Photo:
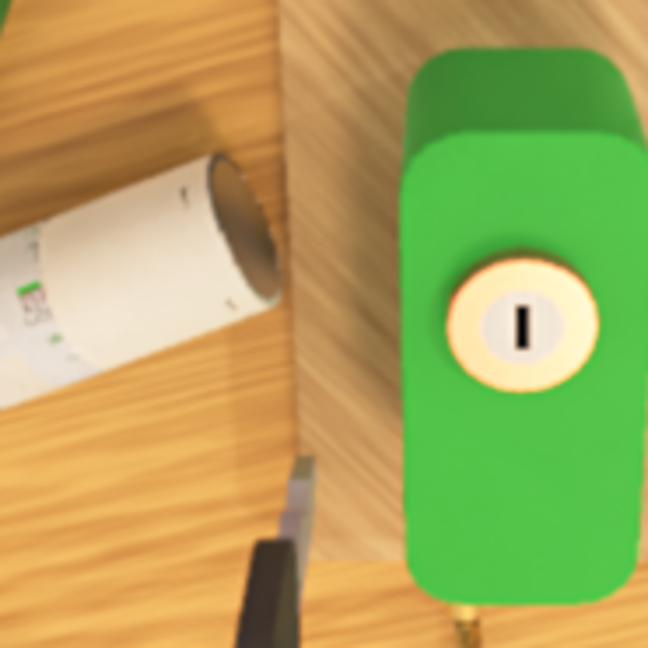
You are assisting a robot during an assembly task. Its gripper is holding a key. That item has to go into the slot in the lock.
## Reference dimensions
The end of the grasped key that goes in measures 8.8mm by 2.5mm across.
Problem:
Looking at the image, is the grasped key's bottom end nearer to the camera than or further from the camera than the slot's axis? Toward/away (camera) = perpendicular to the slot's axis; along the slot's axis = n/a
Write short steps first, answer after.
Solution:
Tip at (305, 464), slot at (522, 327)
Gap along the axis ≈ 73.3 mm
Pushed straight in, it lands at (346, 206)
Its miss has a component of 117.2 px nearer to the camera
Scale that way ≈ 5.23 px/mm
Offset = 117.2 / 5.23 = 22.4 mm
Answer: nearer
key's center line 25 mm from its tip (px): (283, 605)
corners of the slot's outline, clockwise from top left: (515, 304), (531, 304), (530, 350), (514, 350)
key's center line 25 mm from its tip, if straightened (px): (283, 605)
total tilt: 0°
